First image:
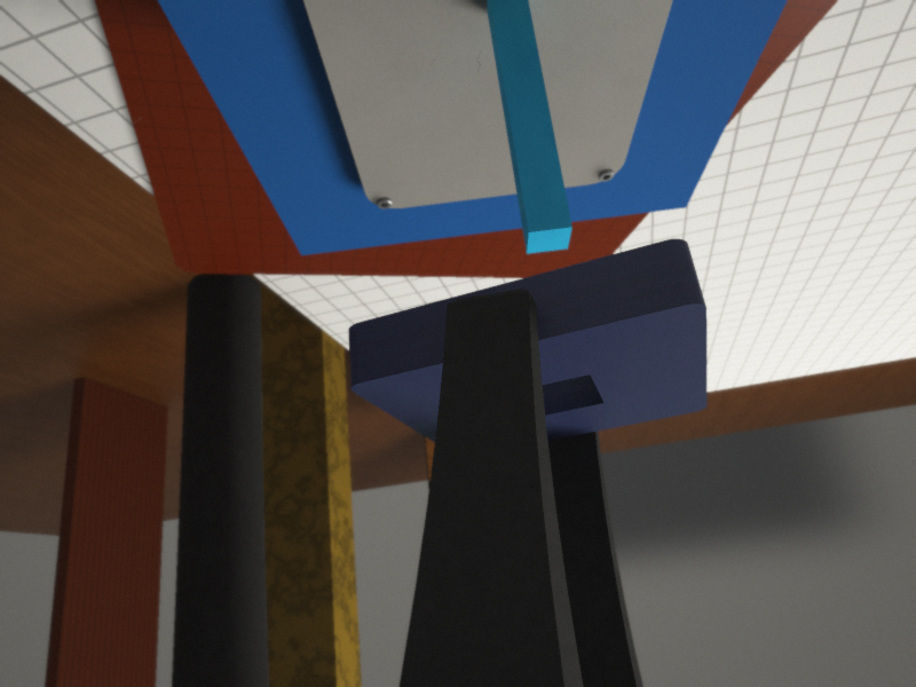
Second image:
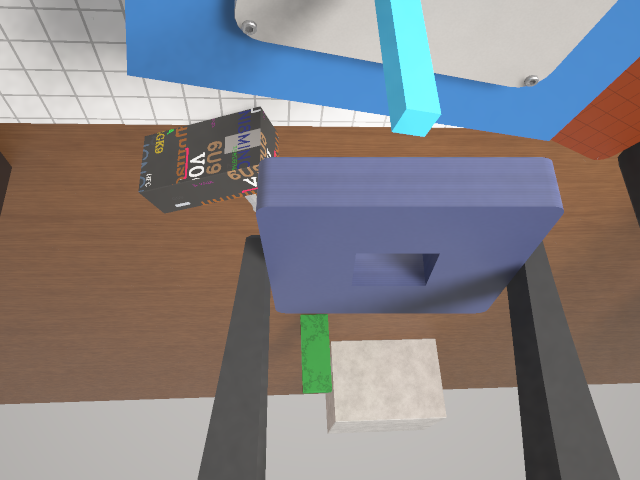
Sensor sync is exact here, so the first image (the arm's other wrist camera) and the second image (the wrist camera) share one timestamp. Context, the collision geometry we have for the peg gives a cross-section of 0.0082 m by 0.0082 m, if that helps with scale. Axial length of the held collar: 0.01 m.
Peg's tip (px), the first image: (548, 240)
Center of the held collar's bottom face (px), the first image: (541, 346)
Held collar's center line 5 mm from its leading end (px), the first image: (546, 373)
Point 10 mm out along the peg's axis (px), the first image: (556, 286)
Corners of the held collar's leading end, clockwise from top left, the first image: (342, 325), (687, 233), (694, 362), (454, 413)
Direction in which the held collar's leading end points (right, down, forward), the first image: [-0.10, -0.92, 0.39]
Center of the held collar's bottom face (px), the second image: (390, 227)
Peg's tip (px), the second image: (415, 123)
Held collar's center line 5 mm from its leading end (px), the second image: (391, 249)
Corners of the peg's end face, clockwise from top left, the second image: (406, 108), (441, 114), (424, 136), (391, 132)
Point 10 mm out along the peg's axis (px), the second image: (421, 160)
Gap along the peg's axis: 2.4 cm
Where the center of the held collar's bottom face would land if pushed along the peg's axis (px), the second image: (379, 134)
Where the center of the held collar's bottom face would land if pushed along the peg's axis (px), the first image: (521, 226)
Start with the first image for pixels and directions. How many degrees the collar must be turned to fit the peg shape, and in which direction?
16° clockwise
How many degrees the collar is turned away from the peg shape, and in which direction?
16° counterclockwise
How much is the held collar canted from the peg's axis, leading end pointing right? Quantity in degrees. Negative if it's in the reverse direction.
-1
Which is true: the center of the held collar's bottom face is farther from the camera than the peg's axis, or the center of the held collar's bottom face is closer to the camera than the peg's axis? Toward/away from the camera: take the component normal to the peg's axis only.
Closer
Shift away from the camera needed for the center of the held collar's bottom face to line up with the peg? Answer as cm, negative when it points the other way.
+0.7
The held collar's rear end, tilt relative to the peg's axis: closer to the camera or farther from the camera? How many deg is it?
3° closer
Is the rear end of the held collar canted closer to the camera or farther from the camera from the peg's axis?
Closer
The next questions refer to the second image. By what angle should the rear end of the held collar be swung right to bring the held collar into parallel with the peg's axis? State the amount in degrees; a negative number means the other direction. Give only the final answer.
+2
